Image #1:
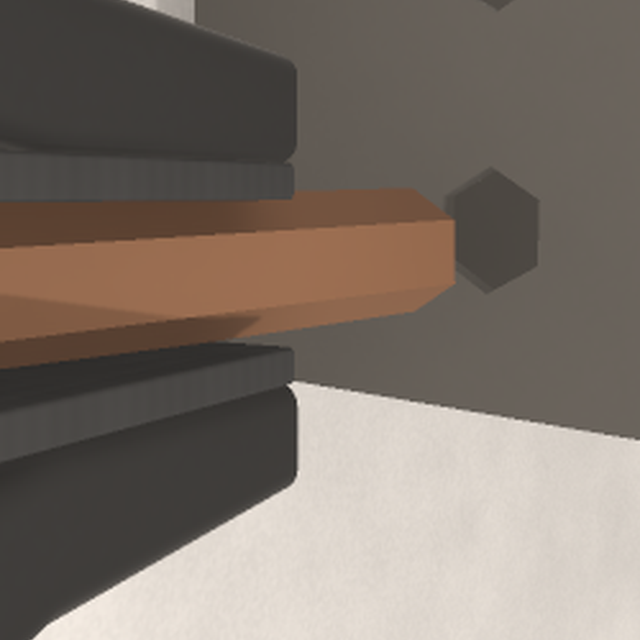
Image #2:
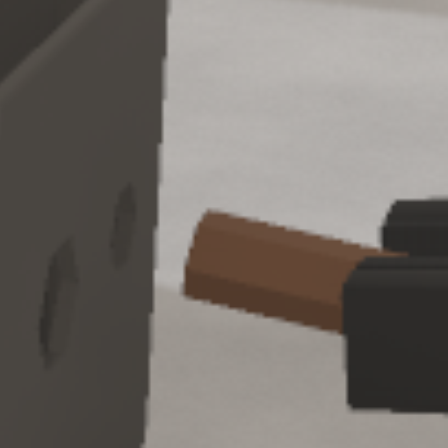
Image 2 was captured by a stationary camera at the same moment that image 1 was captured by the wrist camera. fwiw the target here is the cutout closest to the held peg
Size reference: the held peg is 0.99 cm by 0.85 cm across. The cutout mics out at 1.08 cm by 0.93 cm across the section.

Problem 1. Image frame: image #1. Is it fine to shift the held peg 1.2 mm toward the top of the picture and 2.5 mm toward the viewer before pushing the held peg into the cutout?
No. Swing the held peg's tail end 8.3 deg toward the viewer, pivoting on its tip. Roll it 2.1 deg clockwise, as seen from its tail end. Then make that move, and slide it straight in.
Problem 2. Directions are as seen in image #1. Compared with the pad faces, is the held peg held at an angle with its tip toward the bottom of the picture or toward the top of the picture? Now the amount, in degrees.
1.4 deg up
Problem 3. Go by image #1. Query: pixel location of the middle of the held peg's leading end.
(415, 249)
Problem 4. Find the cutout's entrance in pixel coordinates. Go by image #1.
(488, 230)
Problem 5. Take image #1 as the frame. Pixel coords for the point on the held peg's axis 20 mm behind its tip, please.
(215, 267)
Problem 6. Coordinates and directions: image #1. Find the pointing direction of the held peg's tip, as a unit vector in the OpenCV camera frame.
[0.69, -0.03, 0.73]
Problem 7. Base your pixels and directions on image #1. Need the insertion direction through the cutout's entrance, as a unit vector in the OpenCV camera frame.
[0.58, -0.01, 0.82]
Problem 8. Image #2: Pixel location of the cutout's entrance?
(123, 228)
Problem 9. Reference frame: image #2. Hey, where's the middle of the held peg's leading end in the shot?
(194, 252)
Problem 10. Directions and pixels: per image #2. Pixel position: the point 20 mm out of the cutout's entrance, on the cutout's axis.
(308, 248)
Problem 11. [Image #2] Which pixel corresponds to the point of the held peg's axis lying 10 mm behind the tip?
(285, 274)
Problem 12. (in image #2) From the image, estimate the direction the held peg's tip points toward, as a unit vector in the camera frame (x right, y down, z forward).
[-0.92, -0.26, 0.28]
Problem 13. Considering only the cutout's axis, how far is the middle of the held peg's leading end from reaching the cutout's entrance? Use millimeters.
7.5 mm
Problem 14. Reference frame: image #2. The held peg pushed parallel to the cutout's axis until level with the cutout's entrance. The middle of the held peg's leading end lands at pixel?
(126, 245)
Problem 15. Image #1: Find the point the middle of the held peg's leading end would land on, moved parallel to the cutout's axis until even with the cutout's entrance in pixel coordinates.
(463, 246)
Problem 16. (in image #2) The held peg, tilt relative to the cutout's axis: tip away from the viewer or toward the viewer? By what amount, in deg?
4.4 deg toward
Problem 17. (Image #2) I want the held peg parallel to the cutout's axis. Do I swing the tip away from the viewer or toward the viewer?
Away
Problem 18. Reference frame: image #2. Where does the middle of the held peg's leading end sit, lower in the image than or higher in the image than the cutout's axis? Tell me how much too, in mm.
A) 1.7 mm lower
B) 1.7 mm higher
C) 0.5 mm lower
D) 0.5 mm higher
A
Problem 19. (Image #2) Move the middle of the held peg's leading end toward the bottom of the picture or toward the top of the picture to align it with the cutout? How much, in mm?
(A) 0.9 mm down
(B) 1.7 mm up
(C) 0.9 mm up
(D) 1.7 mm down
B
